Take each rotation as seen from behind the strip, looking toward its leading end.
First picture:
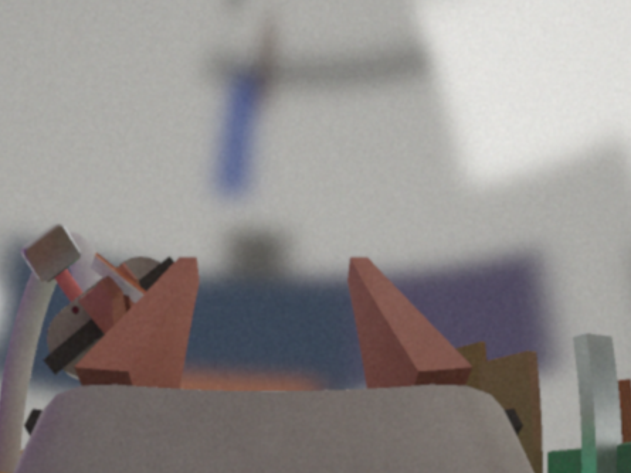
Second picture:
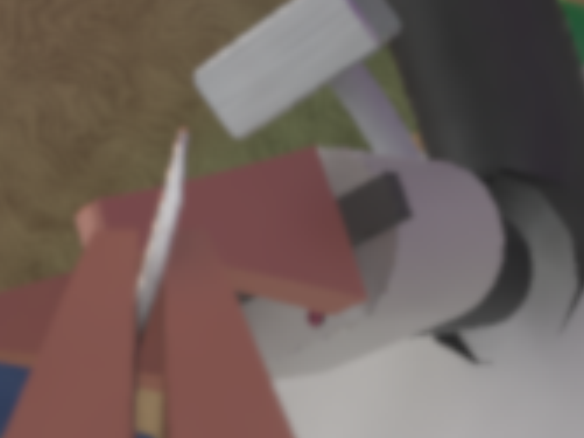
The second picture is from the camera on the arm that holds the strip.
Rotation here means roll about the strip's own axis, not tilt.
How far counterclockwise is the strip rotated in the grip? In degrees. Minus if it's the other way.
-14.4
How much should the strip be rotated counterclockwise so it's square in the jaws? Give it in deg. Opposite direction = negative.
14.4
